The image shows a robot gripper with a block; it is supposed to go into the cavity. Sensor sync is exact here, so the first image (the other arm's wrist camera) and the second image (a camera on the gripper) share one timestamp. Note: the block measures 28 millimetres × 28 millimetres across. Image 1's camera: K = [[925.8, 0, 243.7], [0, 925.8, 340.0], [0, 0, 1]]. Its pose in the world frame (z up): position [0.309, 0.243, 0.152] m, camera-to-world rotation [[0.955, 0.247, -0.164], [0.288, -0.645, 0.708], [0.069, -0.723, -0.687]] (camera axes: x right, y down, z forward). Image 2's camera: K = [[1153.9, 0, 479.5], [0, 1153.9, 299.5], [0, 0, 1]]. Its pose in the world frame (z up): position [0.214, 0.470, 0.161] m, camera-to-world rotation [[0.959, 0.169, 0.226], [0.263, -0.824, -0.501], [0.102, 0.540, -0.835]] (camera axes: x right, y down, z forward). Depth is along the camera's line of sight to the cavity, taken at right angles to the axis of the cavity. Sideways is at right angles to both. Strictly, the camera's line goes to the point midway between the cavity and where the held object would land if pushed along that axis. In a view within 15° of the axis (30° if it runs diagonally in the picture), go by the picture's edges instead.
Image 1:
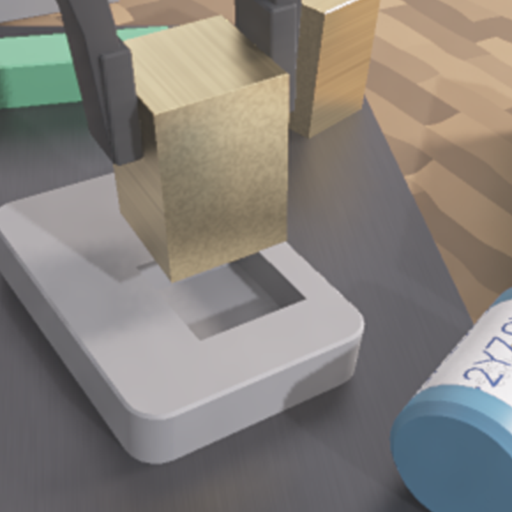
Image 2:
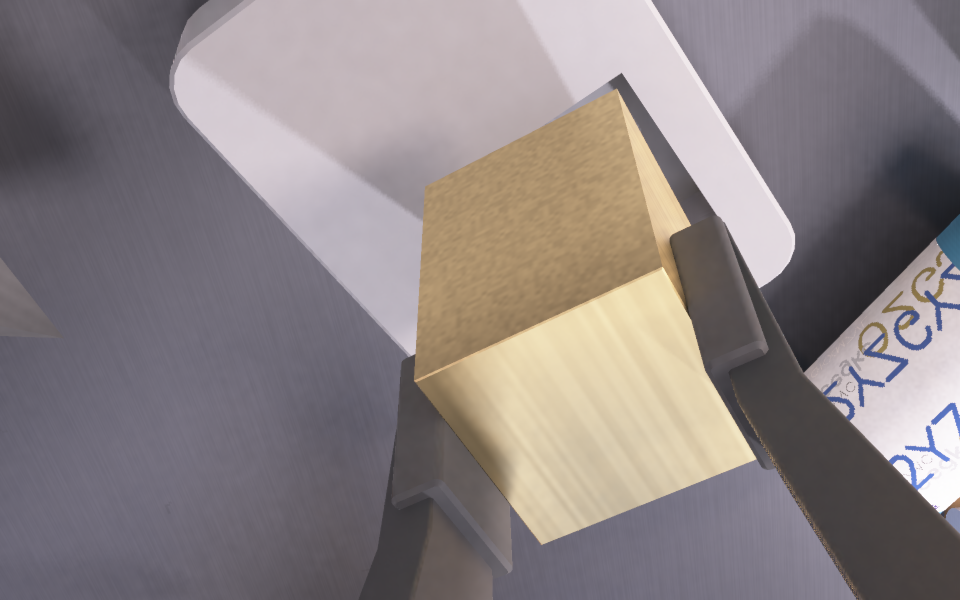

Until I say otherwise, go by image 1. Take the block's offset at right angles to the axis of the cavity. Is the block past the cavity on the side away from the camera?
Yes
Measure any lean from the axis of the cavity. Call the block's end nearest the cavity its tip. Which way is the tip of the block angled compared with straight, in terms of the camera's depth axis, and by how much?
Away from the camera, 2°
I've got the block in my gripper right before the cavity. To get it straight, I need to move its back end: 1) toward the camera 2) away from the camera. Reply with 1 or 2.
2
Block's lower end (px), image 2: (568, 219)
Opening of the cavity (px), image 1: (220, 282)
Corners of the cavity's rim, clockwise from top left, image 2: (450, 187), (621, 72), (719, 218), (558, 319)
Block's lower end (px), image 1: (201, 227)
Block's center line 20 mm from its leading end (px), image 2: (580, 305)
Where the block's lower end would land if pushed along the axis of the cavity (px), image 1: (199, 269)
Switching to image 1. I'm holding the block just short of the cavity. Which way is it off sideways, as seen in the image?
Left.
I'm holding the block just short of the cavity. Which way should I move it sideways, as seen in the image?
Right.
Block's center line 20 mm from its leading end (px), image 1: (196, 151)
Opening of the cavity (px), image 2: (587, 203)
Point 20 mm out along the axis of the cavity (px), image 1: (225, 211)
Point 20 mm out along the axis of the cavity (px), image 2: (615, 275)
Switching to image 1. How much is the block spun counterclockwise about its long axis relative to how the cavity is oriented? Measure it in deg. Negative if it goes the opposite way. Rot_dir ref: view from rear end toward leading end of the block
-5
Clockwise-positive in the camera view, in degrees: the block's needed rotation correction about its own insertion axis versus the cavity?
-5°
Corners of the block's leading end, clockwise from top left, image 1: (120, 213), (228, 177), (286, 241), (171, 283)
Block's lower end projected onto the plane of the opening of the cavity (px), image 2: (553, 178)
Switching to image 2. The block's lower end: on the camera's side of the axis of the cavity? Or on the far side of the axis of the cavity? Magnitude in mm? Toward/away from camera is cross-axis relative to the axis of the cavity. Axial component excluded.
5.9 mm to the camera's side
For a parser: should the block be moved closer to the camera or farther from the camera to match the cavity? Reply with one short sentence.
It should be moved farther from the camera.
